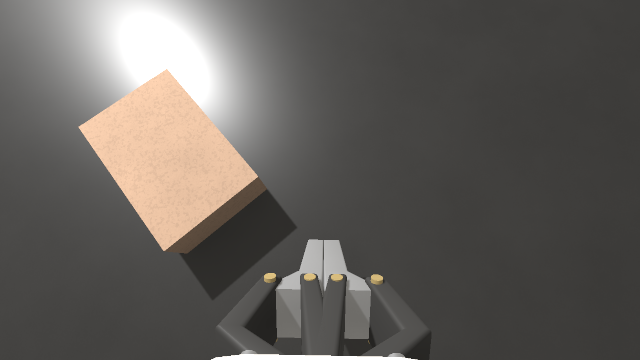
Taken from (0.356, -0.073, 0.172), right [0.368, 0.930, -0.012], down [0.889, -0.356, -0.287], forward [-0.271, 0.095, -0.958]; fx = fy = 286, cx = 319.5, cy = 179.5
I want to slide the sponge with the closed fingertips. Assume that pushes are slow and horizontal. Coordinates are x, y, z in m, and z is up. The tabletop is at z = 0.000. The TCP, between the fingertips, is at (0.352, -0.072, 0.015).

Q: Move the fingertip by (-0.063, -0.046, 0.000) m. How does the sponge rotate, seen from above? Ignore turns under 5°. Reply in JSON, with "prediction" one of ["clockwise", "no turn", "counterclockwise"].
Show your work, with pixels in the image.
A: The push goes from (323, 258) to (207, 182).
In the image, it goes mostly left.
The center of mass is at (176, 159).
The push's line passes through the center of mass.
Pushing left, through the center of mass, slides it with almost no turn.
Answer: {"prediction": "no turn"}

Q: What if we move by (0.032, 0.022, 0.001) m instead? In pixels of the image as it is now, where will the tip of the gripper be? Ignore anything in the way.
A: (387, 302)
